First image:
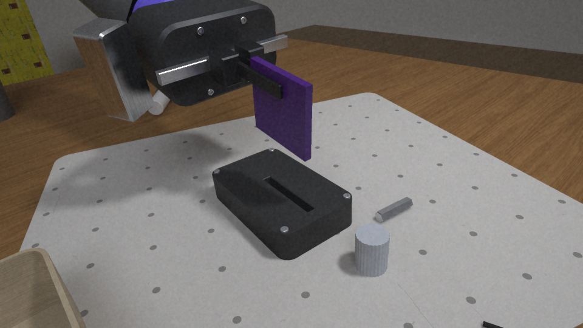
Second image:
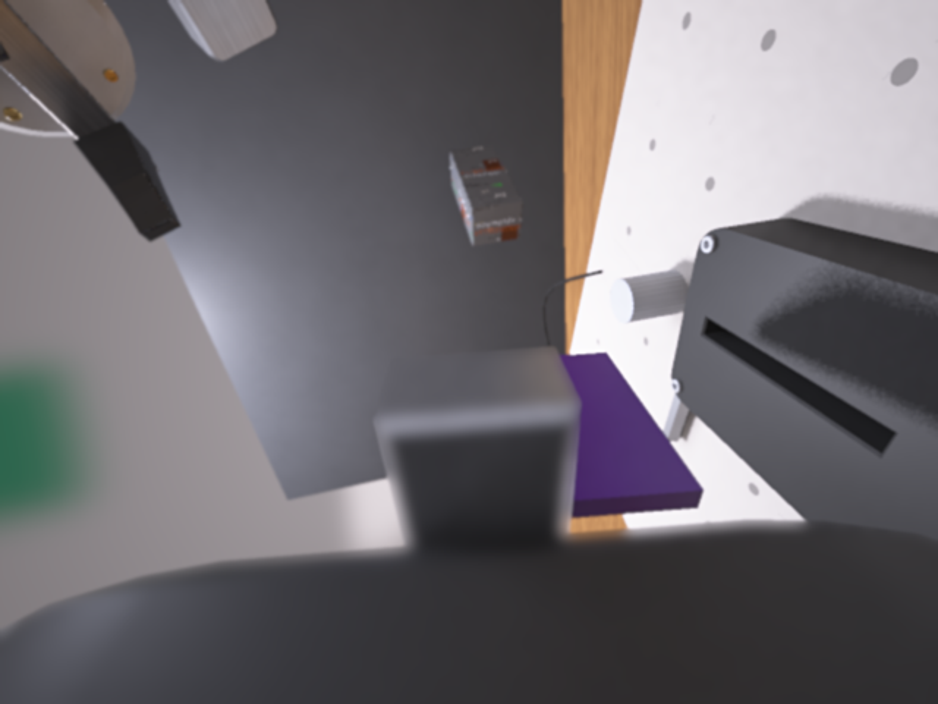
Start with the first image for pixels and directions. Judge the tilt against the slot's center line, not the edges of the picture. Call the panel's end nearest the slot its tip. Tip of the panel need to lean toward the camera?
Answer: Yes

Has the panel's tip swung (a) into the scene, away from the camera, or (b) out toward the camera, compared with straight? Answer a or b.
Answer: a

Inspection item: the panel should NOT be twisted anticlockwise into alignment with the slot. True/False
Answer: True

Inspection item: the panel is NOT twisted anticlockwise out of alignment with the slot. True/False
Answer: False

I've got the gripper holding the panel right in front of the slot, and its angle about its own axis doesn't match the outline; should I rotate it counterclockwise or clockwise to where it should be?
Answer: Rotate it 3° clockwise.

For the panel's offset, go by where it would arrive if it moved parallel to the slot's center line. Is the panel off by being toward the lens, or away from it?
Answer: Away from the lens, 3 mm.

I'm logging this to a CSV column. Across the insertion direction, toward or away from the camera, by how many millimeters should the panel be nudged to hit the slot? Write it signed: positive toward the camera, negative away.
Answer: 3

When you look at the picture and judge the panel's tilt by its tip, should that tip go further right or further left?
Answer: The tip should go further right.

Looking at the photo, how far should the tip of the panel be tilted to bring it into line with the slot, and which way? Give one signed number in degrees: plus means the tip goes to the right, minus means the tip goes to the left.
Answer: 3°

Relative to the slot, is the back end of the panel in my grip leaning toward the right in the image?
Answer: Yes
